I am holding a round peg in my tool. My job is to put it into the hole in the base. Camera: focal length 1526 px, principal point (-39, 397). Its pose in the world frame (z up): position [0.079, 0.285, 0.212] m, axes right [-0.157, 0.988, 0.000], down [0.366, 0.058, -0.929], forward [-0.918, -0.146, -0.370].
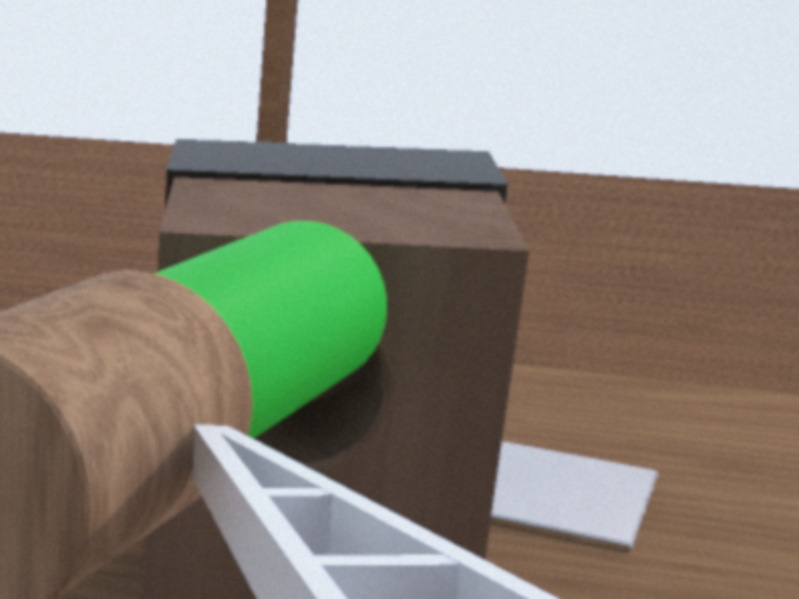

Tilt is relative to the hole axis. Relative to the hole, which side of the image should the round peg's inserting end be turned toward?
Left
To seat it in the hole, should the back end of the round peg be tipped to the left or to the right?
right
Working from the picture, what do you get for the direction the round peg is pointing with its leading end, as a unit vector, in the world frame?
[-0.91, 0.40, -0.08]
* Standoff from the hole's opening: 13 mm
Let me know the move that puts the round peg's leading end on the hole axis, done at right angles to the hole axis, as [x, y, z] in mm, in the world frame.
[0.0, 0.6, -20.9]
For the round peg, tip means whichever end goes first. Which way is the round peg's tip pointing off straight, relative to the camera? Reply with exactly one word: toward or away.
away
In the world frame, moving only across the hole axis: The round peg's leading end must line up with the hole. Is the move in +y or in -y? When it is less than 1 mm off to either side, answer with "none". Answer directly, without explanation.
none
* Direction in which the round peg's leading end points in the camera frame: [0.54, -0.24, 0.81]
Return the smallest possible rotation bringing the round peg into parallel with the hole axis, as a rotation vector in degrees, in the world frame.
[0, 5, 22]
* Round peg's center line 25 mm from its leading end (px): (248, 332)
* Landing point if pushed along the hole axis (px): (303, 281)
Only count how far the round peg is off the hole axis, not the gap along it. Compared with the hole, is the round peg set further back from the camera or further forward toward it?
Further forward
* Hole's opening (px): (297, 388)
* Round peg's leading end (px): (304, 303)
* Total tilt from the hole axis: 22 degrees
